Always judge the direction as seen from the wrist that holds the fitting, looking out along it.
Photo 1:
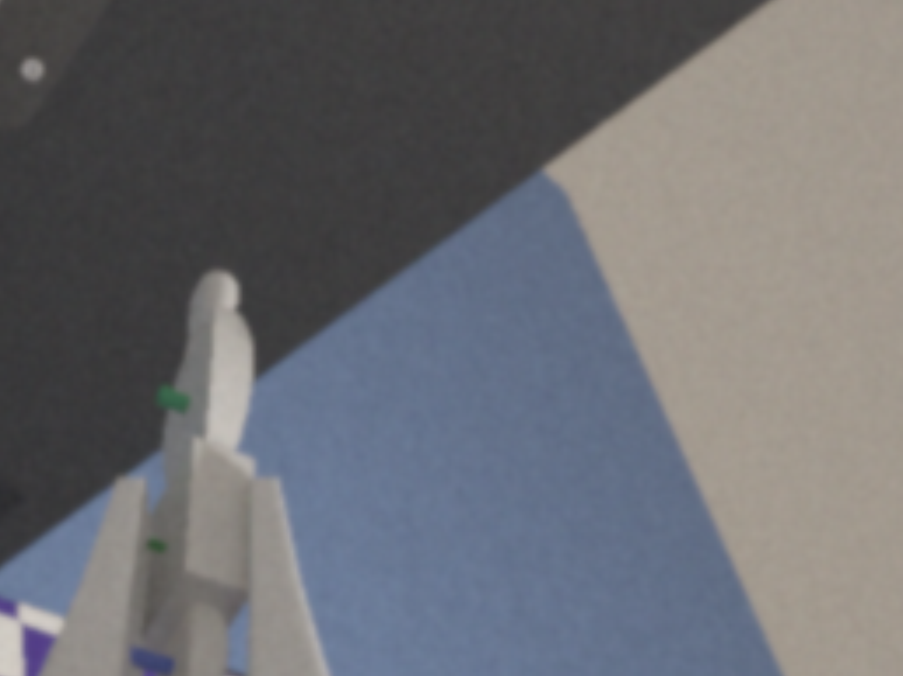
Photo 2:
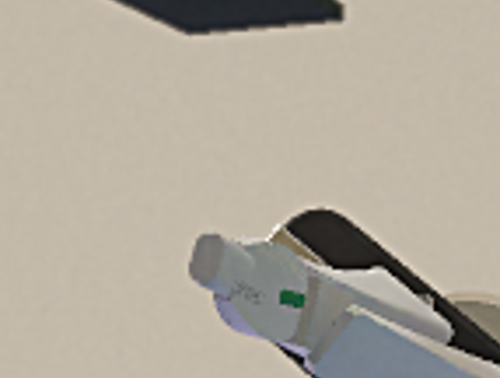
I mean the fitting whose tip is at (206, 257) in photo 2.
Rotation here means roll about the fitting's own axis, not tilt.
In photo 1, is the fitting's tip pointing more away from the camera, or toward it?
away
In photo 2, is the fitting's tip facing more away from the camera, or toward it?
toward
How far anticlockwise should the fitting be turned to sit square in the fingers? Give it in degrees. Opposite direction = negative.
+26
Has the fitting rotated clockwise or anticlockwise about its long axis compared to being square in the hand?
clockwise
